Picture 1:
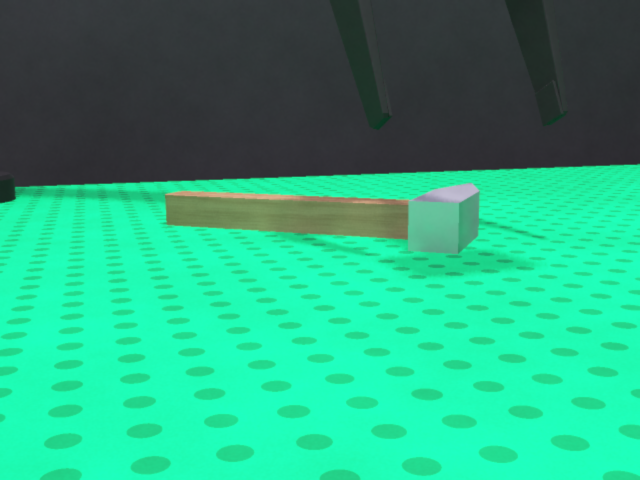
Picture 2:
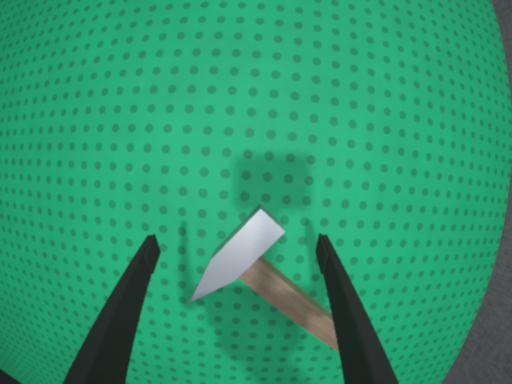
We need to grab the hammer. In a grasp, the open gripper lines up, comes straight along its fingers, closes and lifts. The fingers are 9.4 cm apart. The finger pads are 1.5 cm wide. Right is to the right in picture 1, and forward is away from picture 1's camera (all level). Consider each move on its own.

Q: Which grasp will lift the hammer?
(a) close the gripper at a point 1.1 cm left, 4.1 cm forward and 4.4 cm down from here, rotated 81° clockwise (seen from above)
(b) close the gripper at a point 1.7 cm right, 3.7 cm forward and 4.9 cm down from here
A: (a)

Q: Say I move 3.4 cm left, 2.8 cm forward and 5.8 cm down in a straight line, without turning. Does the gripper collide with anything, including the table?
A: Yes.

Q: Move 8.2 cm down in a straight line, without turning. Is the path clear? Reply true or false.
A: false
